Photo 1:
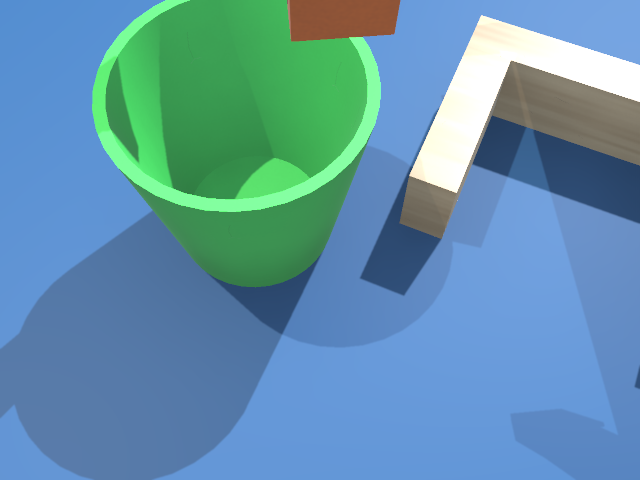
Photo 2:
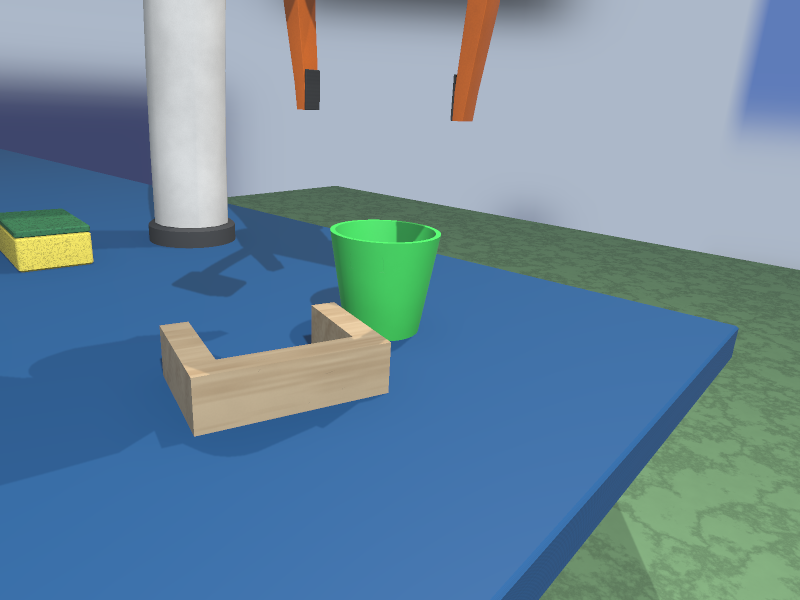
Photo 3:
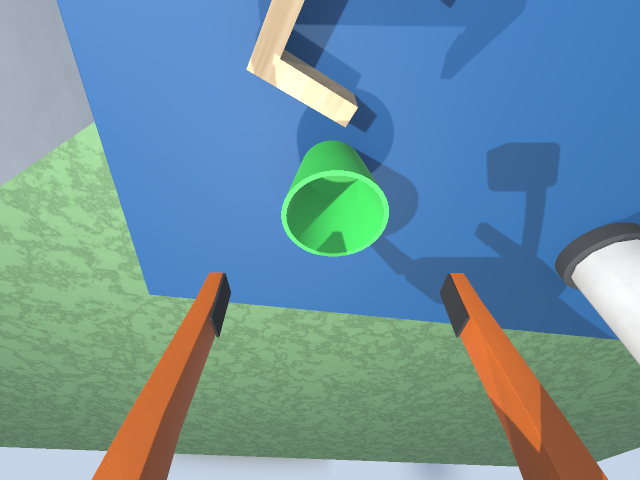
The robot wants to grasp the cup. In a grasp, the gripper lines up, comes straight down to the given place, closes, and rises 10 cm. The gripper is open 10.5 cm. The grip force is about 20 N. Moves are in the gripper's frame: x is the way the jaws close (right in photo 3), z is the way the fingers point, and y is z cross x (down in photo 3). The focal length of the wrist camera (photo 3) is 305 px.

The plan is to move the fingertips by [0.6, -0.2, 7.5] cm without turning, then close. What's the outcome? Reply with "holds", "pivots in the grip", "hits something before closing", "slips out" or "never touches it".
never touches it
